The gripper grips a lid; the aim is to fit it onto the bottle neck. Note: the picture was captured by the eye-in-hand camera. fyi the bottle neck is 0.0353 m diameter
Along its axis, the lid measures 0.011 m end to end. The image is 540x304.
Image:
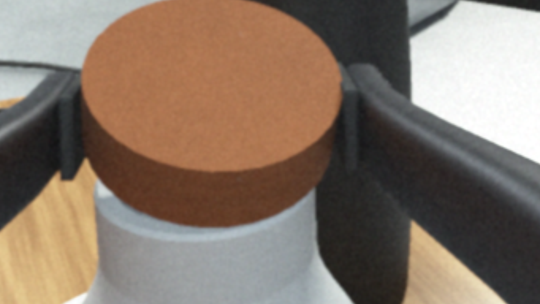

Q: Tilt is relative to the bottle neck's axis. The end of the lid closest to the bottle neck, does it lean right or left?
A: It leans left.
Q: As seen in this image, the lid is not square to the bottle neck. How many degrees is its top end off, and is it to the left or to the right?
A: 6 degrees, to the right
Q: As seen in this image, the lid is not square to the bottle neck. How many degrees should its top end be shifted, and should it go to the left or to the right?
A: 6 degrees, to the left
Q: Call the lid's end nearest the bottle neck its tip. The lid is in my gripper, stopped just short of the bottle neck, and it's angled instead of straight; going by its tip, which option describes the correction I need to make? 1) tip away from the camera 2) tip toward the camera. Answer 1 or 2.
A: 2
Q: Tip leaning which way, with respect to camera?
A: Away from the camera.
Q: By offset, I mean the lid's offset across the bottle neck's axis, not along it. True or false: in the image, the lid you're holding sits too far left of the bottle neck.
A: False
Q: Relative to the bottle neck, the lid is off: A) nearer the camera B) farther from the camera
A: A
